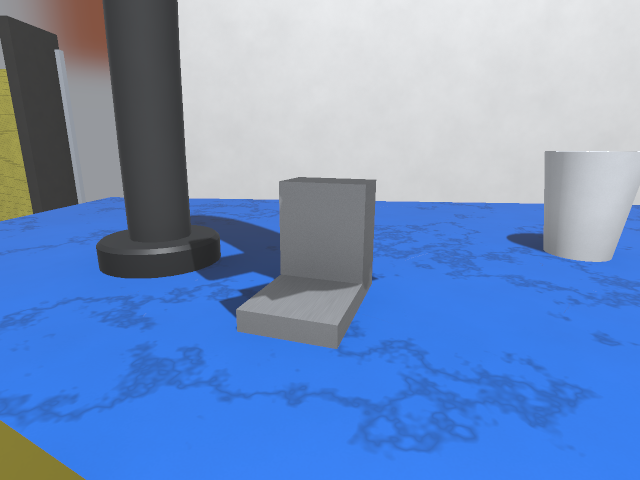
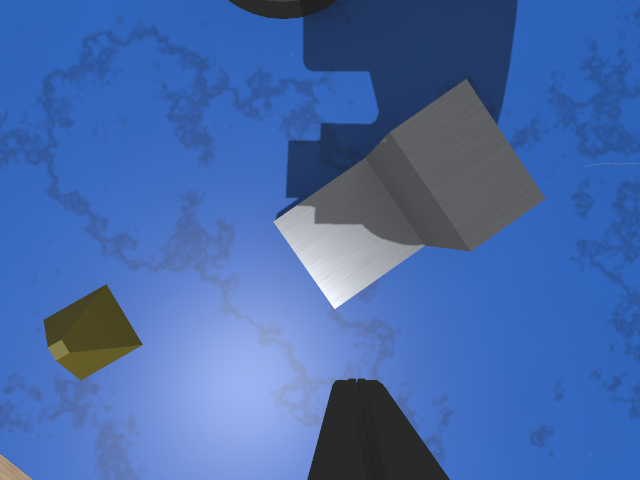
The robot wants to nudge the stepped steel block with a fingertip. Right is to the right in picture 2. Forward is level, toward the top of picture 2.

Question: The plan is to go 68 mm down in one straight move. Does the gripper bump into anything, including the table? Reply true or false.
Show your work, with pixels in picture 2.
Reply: Path of the gripper's tip: (355, 390) to (327, 313)
Height above the table: 151 mm to 83 mm
Nothing is in the way.
Answer: false
